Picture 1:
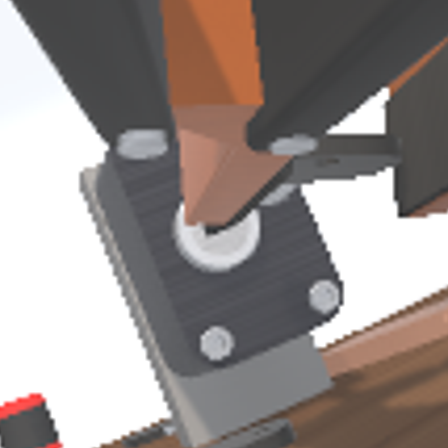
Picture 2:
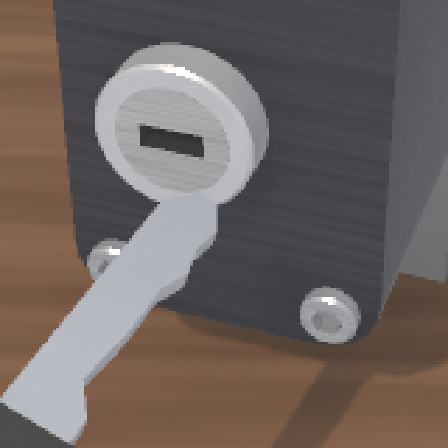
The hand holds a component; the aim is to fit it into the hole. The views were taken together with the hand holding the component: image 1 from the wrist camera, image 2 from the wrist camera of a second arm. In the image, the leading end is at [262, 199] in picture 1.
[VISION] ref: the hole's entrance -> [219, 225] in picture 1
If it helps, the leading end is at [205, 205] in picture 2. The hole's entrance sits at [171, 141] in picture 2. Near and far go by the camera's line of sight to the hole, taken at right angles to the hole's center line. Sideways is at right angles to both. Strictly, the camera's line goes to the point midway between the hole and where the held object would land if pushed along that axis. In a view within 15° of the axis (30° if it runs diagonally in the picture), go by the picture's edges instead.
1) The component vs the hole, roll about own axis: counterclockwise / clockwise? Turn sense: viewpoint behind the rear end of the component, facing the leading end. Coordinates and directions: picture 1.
Clockwise
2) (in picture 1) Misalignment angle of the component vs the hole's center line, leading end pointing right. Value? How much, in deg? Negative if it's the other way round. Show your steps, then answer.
Leading end at [262, 199]
50 mm back along its center line: [325, 151]
If it were straight, that would be at [345, 118]
The difference has a component of 23.2 px left
At about 6.22 px/mm, that's 23.2 / 6.22 = 3.7 mm
Its rear end leans asin(3.7 / 50) = 4° that way, so its leading end points right
=> 4
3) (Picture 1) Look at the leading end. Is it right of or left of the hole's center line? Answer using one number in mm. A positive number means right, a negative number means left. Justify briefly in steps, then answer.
Leading end at [262, 199], hole at [219, 225]
Gap along the axis ≈ 9.5 mm
Pushed straight in, it lands at [250, 210]
Its miss has a component of 32.0 px right
Scale that way ≈ 4.66 px/mm
Offset = 32.0 / 4.66 = 6.9 mm
=> 6.9
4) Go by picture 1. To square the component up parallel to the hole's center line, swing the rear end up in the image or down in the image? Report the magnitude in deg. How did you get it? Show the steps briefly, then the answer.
Leading end at [262, 199]
50 mm back along its center line: [325, 151]
If it were straight, that would be at [345, 118]
The difference has a component of 32.6 px down in the image
At about 6.51 px/mm, that's 32.6 / 6.51 = 5.0 mm
Its rear end leans asin(5.0 / 50) = 6° that way, so its leading end points up in the image
=> Up, 6°
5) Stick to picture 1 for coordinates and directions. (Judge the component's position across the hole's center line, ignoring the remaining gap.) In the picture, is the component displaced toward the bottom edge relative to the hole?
No
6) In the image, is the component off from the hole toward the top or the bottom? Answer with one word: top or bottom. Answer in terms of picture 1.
top
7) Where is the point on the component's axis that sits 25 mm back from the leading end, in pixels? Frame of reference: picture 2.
[64, 387]
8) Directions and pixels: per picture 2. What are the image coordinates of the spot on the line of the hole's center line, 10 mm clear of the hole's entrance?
[131, 196]
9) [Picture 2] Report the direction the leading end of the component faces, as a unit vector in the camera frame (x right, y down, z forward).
[0.39, -0.56, 0.74]
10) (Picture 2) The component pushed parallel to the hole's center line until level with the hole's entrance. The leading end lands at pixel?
[240, 151]
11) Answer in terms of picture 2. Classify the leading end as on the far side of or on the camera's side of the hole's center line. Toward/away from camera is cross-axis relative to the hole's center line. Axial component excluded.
Camera's side
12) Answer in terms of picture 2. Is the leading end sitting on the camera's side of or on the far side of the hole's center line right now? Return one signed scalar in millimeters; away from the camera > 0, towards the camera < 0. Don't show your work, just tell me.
-4.0
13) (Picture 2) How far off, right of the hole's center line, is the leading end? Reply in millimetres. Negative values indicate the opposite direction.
6.3
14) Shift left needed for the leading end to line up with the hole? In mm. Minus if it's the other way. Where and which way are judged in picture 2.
6.3
